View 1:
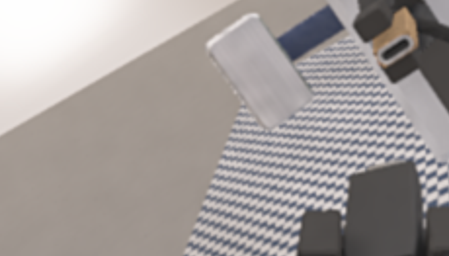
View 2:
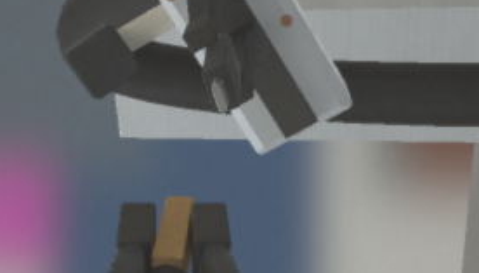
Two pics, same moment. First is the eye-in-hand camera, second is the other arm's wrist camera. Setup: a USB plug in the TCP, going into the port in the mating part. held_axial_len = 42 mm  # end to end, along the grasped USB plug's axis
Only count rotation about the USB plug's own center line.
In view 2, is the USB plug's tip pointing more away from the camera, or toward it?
Toward
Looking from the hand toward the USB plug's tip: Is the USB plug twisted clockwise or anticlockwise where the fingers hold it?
Anticlockwise
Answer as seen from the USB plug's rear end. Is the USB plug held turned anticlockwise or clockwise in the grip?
Anticlockwise
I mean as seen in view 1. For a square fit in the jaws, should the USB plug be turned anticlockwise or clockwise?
Clockwise
